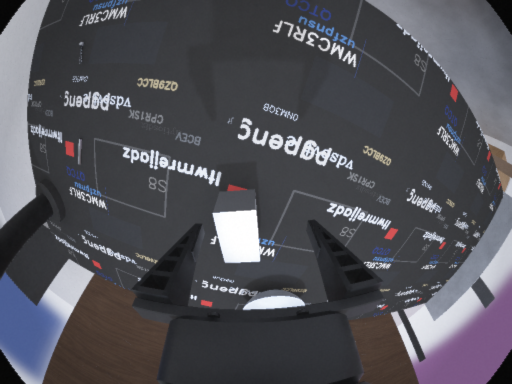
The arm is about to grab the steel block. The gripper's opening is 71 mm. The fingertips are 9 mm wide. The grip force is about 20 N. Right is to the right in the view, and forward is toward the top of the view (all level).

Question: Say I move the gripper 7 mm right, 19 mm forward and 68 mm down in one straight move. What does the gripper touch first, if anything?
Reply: Nothing

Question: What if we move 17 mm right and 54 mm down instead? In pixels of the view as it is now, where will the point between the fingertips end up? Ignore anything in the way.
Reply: [273, 191]

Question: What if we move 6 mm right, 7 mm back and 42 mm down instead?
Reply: [261, 204]

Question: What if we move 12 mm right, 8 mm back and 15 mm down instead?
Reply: [270, 223]

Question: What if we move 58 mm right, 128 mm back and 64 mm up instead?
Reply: [315, 359]
